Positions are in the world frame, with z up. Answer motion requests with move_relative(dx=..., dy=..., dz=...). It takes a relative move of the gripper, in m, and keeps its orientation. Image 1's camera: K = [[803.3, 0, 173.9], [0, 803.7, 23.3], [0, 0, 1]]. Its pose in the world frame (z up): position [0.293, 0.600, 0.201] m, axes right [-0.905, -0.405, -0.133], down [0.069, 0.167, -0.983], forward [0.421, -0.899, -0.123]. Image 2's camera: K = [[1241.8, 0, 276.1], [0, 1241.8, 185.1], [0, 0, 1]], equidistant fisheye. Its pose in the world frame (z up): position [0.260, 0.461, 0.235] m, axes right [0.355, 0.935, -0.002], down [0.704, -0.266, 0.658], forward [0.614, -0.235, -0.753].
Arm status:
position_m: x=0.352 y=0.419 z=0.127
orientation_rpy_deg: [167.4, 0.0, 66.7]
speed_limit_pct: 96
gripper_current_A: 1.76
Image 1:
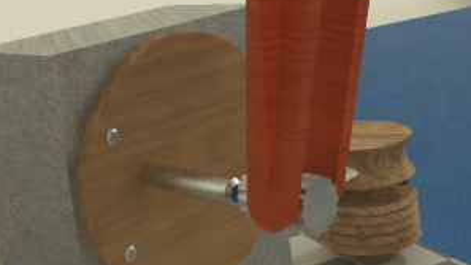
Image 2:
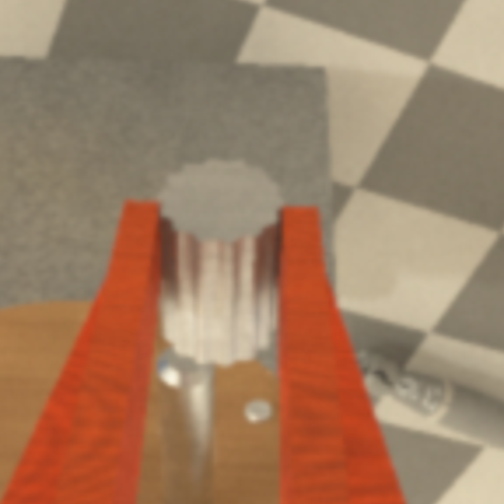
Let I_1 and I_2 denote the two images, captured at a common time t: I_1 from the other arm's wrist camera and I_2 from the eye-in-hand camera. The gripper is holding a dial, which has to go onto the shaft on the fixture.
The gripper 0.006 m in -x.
move_relative(dx=-0.006, dy=0.000, dz=0.000)
